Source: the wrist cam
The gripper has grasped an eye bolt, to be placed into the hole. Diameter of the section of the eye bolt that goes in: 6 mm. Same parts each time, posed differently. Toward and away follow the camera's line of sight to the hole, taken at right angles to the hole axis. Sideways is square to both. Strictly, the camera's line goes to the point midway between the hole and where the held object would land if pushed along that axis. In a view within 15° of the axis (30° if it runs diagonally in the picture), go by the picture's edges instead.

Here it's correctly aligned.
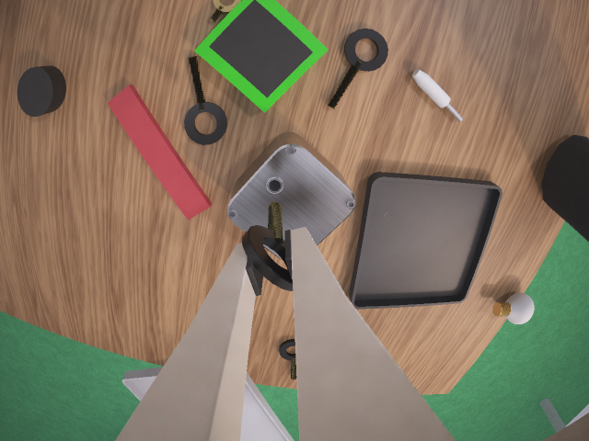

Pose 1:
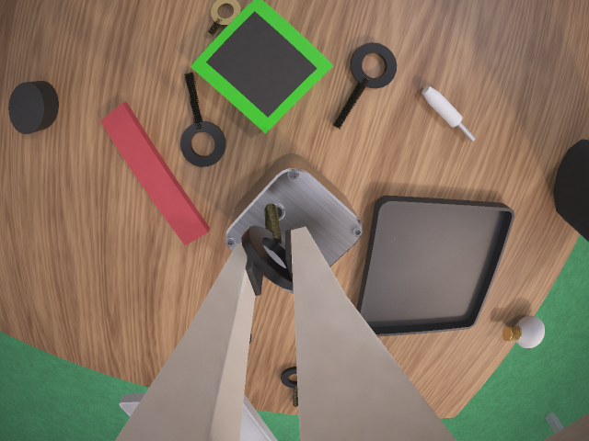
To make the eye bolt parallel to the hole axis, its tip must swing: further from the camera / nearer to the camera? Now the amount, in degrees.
1° further

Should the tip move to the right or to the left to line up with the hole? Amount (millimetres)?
2.5 mm right
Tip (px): (270, 209)
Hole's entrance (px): (275, 212)
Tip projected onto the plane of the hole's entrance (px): (271, 199)

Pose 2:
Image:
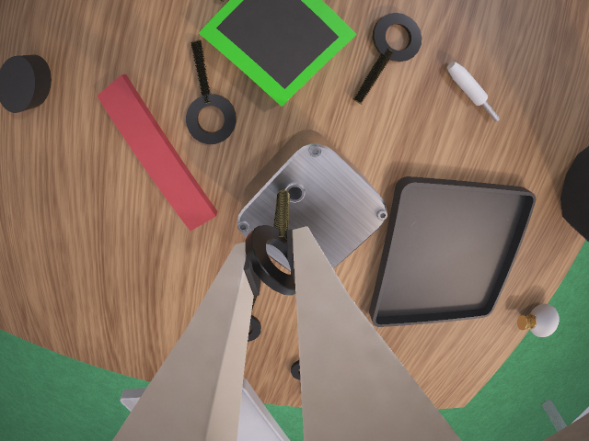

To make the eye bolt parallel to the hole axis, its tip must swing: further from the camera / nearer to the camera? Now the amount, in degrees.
9° further

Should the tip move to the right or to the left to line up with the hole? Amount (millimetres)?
5.2 mm right
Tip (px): (283, 195)
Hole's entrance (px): (294, 193)
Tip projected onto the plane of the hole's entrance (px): (283, 194)

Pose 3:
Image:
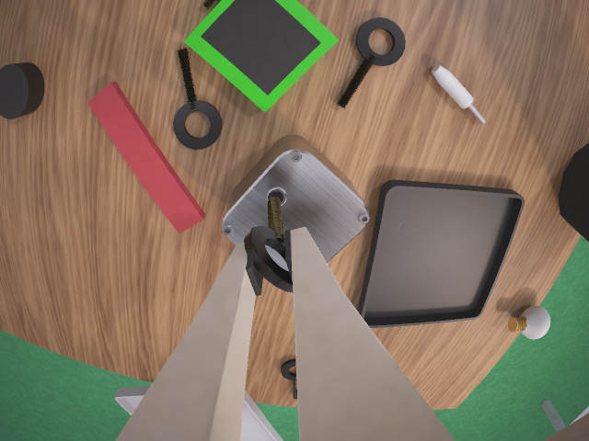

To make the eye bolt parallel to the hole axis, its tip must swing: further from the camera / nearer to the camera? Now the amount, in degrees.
4° further

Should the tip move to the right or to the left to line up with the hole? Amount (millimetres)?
1.3 mm right
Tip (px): (274, 202)
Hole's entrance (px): (276, 197)
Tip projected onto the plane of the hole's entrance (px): (274, 199)

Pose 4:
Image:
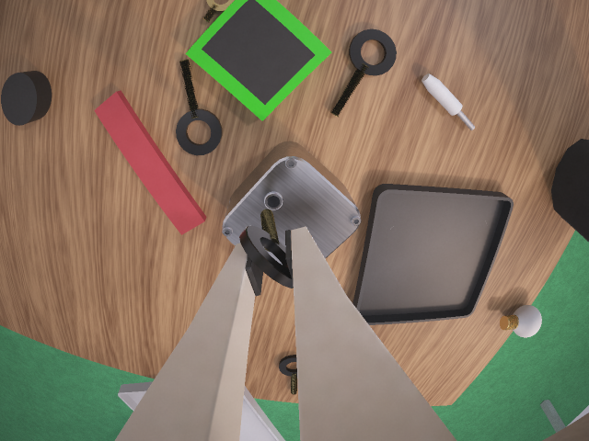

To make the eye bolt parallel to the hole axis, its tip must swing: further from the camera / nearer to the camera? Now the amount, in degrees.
5° nearer

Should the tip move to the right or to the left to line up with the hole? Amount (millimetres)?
3.0 mm right
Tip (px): (266, 214)
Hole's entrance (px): (273, 201)
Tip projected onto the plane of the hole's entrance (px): (267, 204)

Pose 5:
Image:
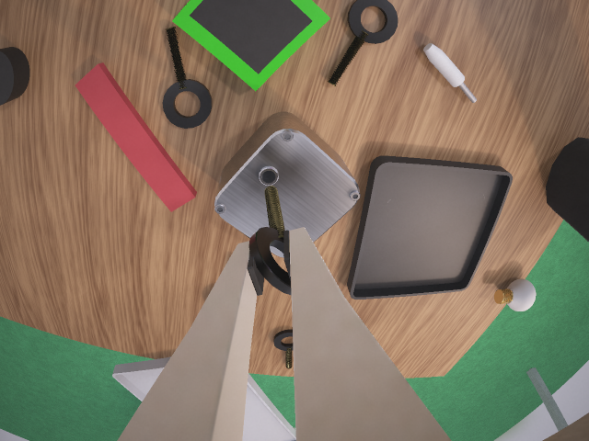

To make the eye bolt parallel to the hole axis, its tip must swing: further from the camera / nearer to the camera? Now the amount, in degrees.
8° further

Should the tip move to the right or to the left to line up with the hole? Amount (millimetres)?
0.5 mm left
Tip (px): (270, 190)
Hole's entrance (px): (268, 176)
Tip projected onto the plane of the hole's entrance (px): (270, 181)

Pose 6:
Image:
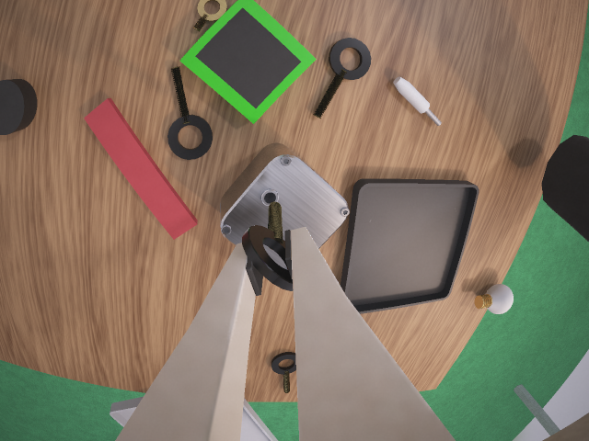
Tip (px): (274, 207)
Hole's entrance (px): (270, 198)
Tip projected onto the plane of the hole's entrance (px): (267, 191)

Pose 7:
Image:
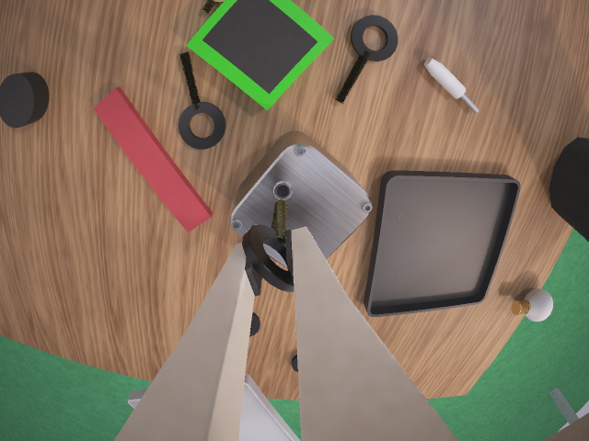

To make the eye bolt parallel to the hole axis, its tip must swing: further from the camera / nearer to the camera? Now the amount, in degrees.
1° further

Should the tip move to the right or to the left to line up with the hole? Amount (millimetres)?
1.7 mm right
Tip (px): (280, 205)
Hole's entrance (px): (282, 191)
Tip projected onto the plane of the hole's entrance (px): (280, 196)
